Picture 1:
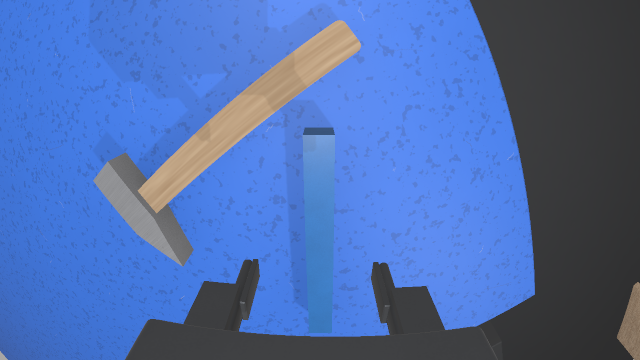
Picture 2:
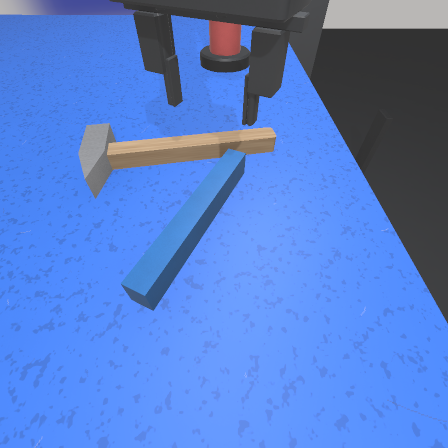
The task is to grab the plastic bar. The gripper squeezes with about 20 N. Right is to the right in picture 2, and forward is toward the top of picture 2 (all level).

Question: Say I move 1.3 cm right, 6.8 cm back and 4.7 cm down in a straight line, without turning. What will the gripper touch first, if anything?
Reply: Nothing
